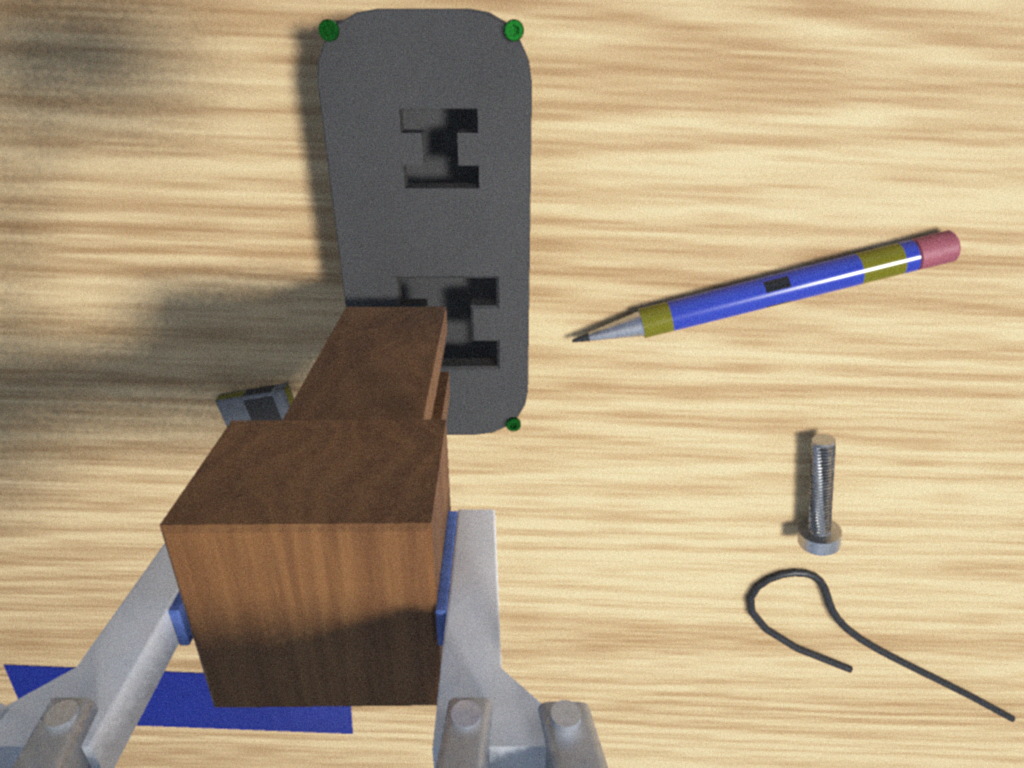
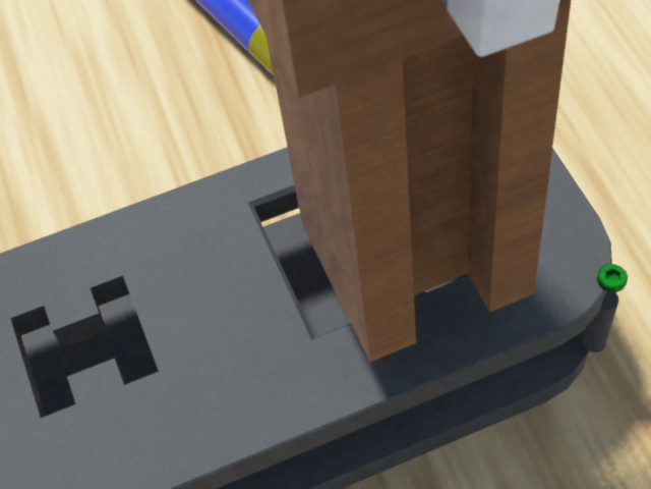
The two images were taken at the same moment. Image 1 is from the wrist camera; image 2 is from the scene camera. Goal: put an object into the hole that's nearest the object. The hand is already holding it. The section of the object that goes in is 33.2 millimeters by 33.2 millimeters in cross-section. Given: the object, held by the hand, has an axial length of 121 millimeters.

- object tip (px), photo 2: [414, 257]
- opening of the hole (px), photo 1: [448, 324]

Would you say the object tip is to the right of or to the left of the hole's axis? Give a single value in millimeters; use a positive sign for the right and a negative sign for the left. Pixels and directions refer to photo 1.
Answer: -14
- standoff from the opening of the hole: 12 mm
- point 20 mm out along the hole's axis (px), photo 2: [355, 180]
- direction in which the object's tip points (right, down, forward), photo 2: [0.09, 0.54, 0.84]

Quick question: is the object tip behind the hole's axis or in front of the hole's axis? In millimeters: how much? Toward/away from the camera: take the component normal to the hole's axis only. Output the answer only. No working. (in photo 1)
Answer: behind, 9 mm

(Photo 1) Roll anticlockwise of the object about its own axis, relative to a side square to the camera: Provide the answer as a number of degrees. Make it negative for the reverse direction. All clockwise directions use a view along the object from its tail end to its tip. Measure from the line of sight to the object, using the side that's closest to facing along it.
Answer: 20

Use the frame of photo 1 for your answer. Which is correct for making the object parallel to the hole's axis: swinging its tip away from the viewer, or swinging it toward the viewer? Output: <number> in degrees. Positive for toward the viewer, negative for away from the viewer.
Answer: 1

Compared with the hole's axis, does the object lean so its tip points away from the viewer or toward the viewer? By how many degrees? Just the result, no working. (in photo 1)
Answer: away, 1°
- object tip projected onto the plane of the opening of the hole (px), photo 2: [414, 289]

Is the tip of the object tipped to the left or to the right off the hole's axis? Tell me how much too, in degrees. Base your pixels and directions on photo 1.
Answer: 0°
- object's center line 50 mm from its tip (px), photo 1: [375, 427]
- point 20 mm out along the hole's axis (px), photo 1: [444, 349]
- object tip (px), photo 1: [399, 352]
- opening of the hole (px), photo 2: [359, 237]
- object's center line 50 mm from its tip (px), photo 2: [407, 87]
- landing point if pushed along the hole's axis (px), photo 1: [404, 337]
